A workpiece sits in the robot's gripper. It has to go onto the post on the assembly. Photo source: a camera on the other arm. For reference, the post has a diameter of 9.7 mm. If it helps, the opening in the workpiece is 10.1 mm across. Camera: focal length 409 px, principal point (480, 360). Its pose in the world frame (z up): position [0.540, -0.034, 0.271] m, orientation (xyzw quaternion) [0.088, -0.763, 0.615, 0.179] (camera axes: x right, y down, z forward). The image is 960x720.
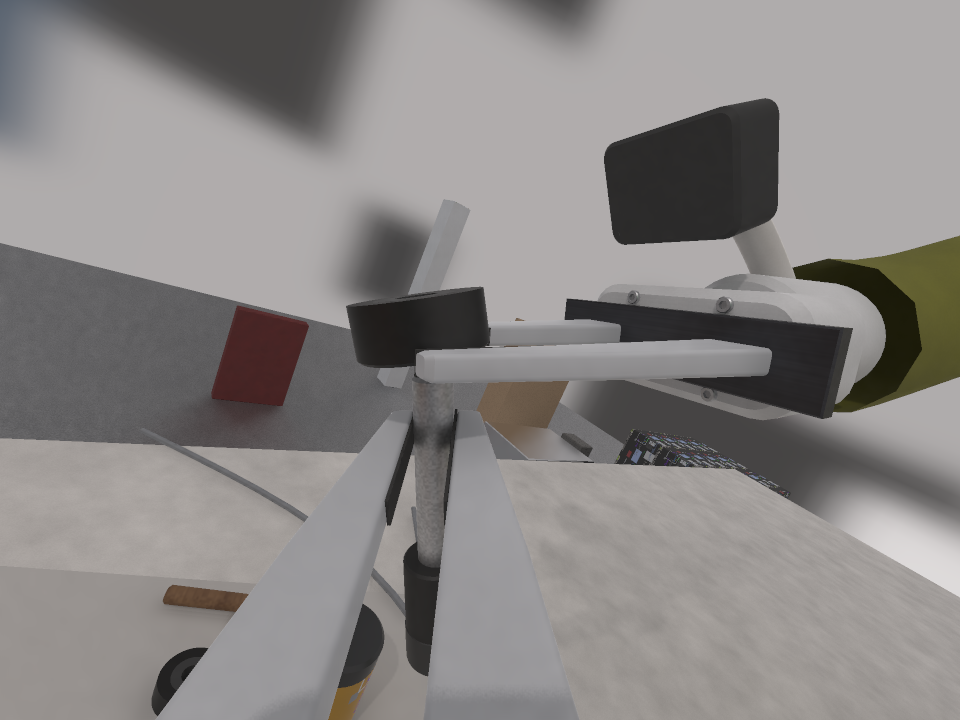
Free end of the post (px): (432, 378)
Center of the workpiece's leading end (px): (425, 351)
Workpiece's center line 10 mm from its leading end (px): (418, 309)
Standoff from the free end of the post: 6 mm
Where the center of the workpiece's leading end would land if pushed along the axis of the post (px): (425, 377)
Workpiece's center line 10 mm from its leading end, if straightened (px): (423, 309)
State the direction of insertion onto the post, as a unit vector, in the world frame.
[-0.38, 0.03, -0.92]
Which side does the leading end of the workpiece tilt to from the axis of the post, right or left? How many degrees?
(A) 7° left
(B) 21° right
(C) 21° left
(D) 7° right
D
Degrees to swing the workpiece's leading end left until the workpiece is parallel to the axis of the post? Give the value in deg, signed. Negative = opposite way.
7
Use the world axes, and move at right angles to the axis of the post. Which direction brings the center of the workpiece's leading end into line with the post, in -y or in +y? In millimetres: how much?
1 mm +y
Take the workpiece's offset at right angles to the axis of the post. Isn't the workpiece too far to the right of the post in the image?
No
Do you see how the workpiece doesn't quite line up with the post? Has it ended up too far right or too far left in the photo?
It's ended up too far left.
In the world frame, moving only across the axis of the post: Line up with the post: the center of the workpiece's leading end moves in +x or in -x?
-x
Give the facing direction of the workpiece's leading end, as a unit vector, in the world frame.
[-0.50, 0.03, -0.87]
